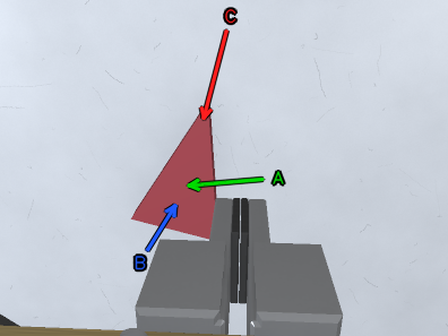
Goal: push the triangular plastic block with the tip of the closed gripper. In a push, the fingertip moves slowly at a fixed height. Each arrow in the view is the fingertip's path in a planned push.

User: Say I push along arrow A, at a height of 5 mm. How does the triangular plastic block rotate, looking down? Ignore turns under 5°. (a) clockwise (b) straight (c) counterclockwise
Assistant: b
